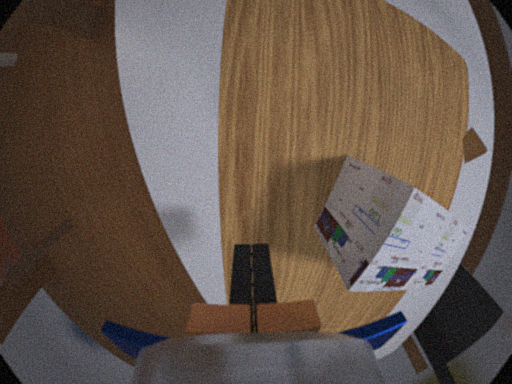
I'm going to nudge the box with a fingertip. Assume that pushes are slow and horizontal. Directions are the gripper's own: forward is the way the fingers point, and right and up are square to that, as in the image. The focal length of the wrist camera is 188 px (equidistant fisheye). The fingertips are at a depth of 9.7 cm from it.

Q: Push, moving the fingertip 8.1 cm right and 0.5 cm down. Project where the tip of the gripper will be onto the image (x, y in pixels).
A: (375, 251)

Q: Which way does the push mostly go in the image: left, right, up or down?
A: right

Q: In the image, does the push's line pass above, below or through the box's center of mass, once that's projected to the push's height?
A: Through it

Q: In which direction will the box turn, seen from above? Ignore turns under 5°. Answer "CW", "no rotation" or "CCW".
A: no rotation
